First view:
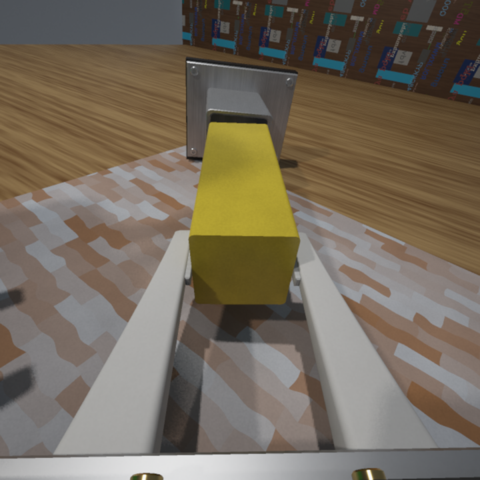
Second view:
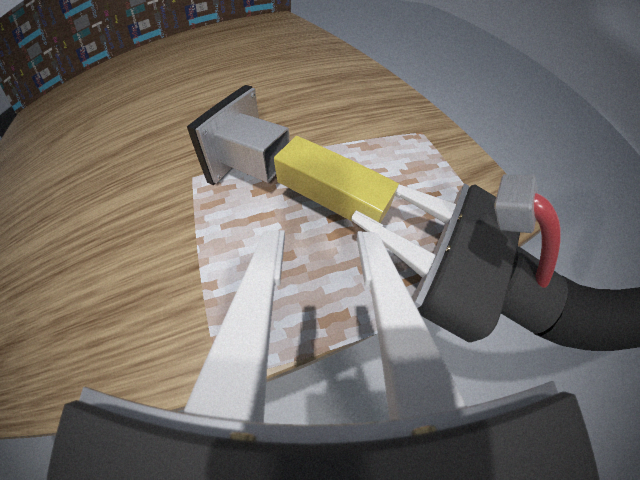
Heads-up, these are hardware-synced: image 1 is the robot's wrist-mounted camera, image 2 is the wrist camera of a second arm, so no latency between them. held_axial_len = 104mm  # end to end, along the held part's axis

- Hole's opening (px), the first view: x=236, y=145
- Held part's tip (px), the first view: x=237, y=151
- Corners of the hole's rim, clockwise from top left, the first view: x=210, y=114, x=268, y=119, x=259, y=172, x=208, y=169
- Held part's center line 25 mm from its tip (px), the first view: x=238, y=170
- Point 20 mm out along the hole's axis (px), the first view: x=239, y=157
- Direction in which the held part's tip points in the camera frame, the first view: [-0.02, -0.66, 0.75]
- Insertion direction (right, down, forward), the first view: [-0.08, -0.64, 0.77]
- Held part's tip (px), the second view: x=287, y=159
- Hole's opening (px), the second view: x=278, y=155
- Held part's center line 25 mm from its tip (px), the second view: x=309, y=169
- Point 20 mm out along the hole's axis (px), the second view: x=295, y=162
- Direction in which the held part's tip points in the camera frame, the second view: [-0.84, -0.48, 0.23]
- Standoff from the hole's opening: 10.7 mm
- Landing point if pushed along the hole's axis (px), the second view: x=277, y=155
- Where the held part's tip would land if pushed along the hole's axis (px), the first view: x=236, y=145
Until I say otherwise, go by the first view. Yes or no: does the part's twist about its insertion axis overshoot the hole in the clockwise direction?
No
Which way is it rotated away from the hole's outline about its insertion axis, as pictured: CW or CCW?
CCW
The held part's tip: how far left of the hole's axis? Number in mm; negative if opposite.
0.3
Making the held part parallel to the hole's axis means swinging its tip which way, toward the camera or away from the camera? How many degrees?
1 deg away
